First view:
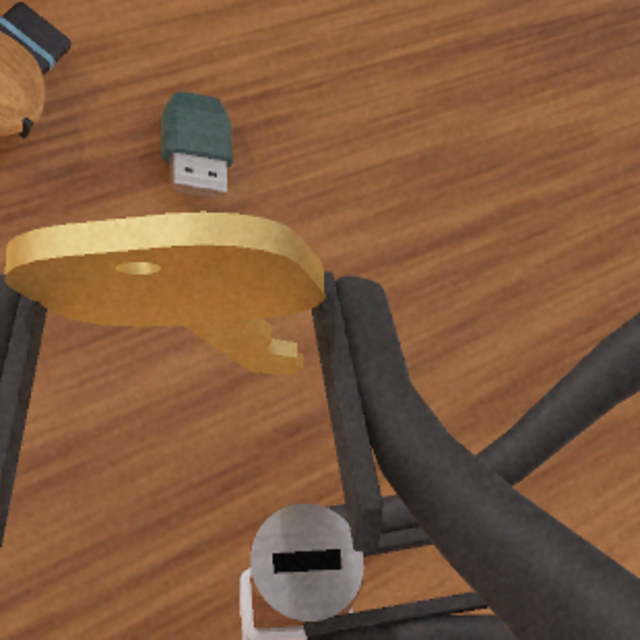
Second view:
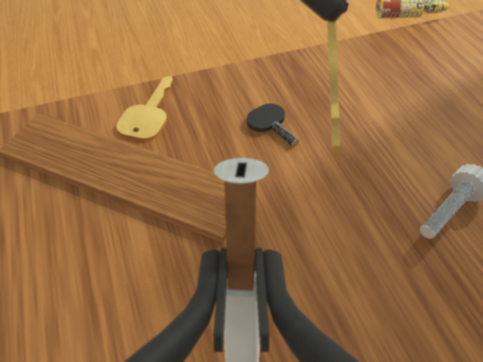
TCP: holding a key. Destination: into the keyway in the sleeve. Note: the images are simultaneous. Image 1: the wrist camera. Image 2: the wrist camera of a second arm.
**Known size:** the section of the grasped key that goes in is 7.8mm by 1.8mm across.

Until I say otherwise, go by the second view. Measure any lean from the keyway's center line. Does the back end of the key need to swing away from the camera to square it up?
No
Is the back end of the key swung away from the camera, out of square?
Yes
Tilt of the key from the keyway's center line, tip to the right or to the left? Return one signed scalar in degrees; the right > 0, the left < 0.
5.9
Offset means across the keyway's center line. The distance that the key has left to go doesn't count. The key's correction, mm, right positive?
-23.3 mm
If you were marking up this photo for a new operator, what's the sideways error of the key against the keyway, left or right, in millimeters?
Right, 23.3 mm
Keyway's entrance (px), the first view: (307, 561)
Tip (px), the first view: (286, 367)
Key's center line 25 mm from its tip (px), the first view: (231, 325)
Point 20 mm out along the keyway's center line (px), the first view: (315, 529)
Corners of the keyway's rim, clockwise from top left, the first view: (271, 553), (340, 548), (342, 569), (273, 573)
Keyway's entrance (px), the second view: (241, 169)
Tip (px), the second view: (336, 156)
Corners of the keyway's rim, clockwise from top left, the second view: (238, 162), (247, 162), (244, 177), (234, 177)
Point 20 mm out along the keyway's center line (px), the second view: (240, 92)
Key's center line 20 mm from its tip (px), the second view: (333, 72)
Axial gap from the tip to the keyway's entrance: 4.2 mm
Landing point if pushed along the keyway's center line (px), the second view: (334, 172)
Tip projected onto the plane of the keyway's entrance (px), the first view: (285, 377)
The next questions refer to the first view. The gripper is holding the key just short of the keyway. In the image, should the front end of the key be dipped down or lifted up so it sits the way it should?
down
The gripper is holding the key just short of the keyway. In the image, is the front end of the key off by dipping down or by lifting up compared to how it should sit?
up
